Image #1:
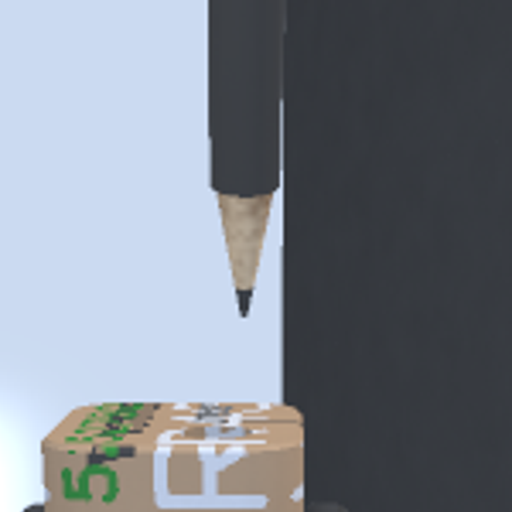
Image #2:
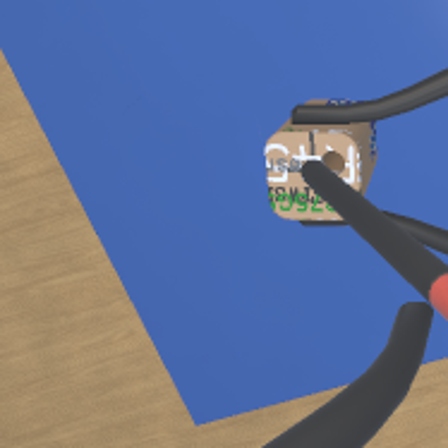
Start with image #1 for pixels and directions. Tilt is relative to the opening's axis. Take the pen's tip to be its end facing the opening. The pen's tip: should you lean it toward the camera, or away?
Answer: toward
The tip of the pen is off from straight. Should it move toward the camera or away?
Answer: toward
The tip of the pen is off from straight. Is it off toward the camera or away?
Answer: away
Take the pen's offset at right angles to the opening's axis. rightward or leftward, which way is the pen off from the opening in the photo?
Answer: rightward
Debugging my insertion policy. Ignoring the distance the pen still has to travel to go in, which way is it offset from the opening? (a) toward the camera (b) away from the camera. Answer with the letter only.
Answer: b
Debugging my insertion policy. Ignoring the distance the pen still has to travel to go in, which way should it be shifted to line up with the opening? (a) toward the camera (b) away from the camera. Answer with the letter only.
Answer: a
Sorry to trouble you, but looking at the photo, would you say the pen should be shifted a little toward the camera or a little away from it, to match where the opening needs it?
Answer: toward
